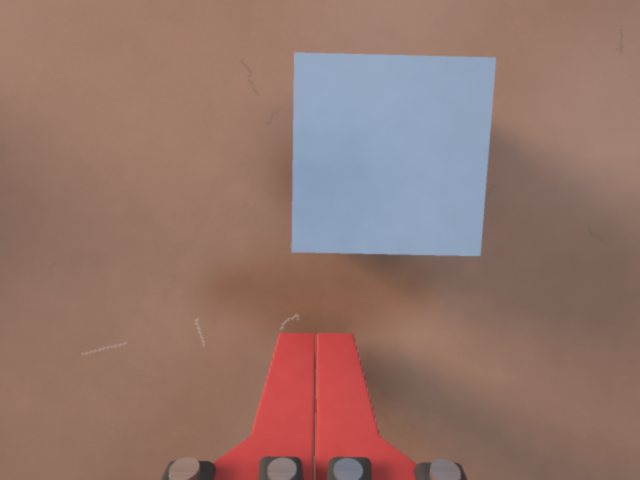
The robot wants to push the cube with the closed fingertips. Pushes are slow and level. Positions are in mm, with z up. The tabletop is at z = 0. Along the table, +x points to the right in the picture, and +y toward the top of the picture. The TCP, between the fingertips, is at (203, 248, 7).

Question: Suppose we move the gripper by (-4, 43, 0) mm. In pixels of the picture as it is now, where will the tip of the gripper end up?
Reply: (300, 188)

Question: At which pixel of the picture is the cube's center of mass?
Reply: (376, 161)

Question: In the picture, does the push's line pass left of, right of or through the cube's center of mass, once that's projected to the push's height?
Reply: Left of it

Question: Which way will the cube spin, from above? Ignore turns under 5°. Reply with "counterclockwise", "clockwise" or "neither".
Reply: clockwise

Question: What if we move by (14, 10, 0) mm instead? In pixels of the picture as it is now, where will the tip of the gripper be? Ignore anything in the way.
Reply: (368, 312)
